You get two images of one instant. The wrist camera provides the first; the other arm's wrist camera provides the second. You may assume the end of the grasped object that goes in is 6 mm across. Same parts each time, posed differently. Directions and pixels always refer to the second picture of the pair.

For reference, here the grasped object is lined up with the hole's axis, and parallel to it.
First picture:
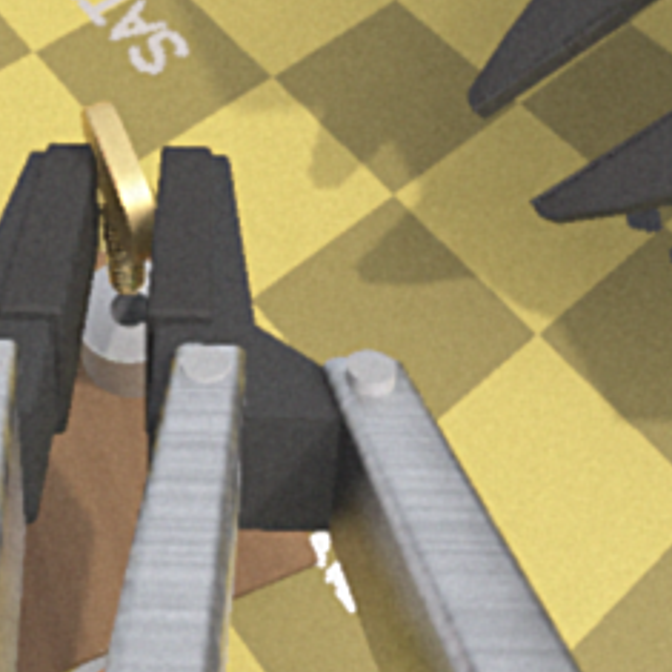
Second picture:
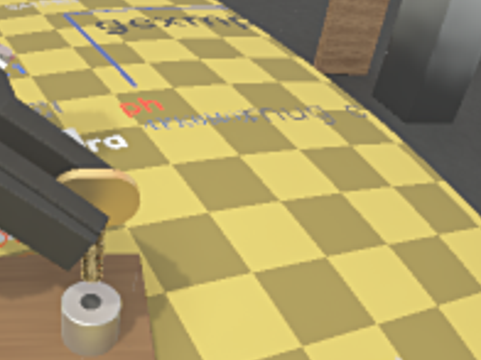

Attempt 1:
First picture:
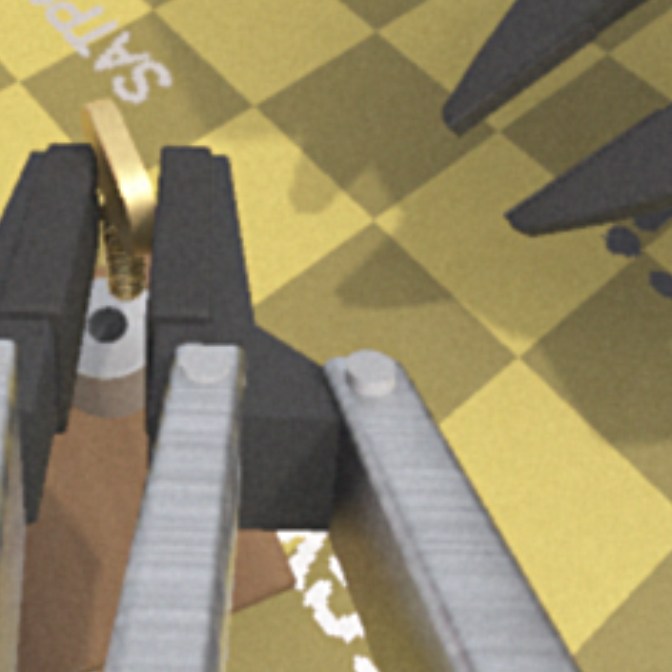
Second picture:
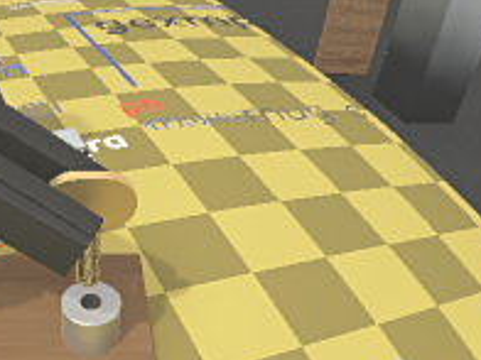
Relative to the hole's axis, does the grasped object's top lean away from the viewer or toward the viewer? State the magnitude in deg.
0°
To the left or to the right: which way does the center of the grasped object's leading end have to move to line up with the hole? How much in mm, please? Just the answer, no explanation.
1.0 mm right
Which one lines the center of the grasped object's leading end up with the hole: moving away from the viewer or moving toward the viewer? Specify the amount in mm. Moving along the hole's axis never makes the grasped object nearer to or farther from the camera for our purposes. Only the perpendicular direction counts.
3.3 mm away

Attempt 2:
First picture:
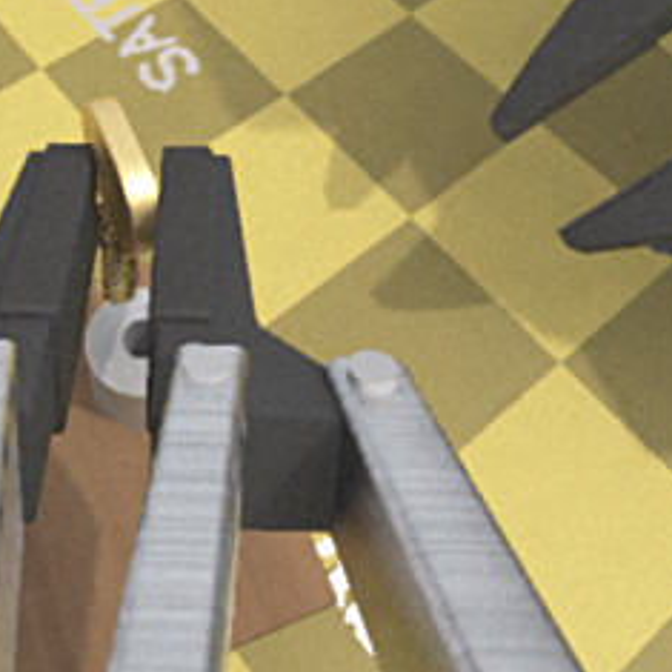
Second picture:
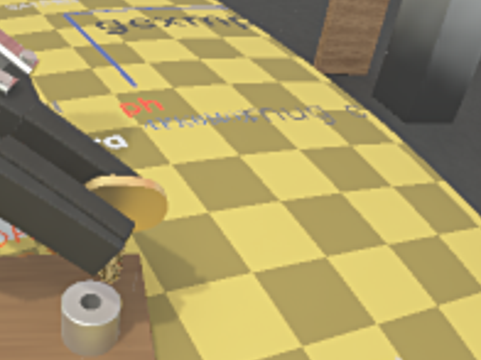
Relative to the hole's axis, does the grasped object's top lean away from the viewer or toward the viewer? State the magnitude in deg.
4° toward
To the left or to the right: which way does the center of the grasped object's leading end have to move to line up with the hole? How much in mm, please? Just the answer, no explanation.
4.6 mm left
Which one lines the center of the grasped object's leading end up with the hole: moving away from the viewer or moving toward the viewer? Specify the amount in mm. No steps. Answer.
2.3 mm toward

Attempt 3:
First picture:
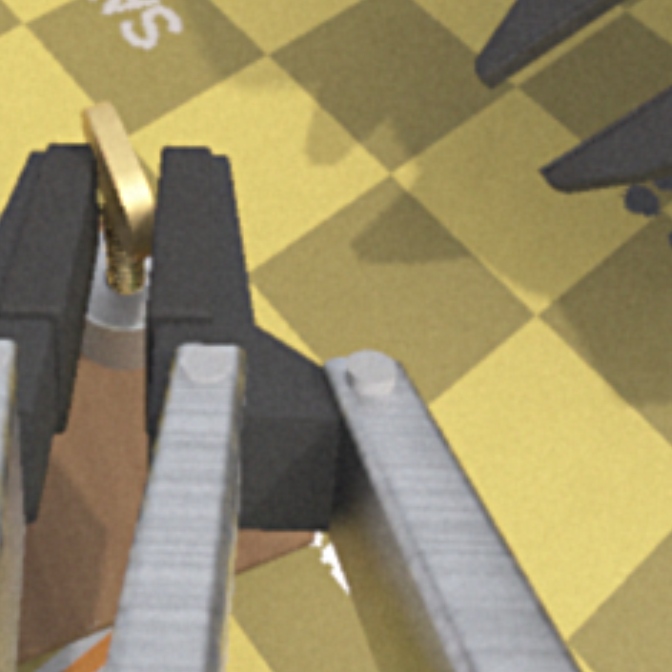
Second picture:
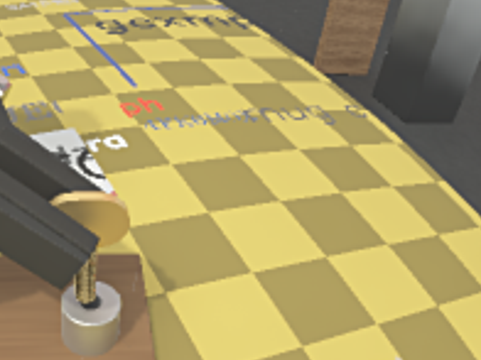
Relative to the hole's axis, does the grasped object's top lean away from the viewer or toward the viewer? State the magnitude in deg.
2° away
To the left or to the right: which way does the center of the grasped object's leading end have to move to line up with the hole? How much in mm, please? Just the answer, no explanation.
1.7 mm right
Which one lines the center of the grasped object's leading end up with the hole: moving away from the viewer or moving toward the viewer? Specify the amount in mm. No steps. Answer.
0.1 mm toward

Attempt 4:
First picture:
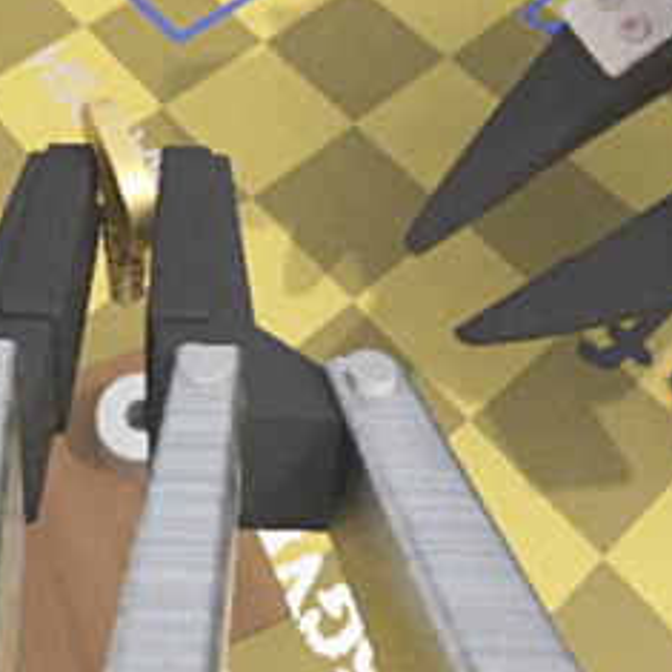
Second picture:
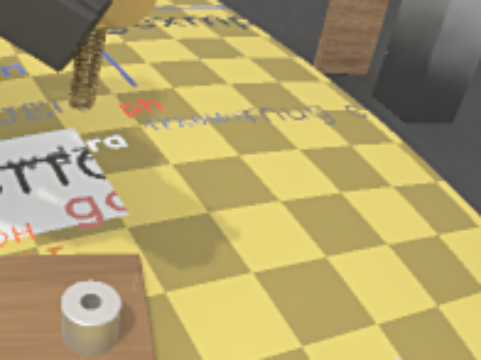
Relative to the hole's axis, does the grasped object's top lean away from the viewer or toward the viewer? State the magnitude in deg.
2° toward
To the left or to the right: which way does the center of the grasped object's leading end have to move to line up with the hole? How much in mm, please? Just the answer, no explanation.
3.7 mm right
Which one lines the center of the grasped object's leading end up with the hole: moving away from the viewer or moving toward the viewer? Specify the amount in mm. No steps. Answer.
1.3 mm toward
